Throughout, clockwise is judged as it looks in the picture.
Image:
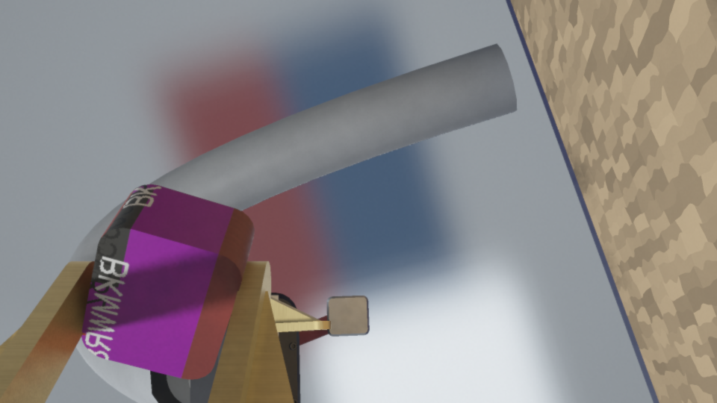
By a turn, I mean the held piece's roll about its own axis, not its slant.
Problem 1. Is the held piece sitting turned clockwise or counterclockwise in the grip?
Clockwise
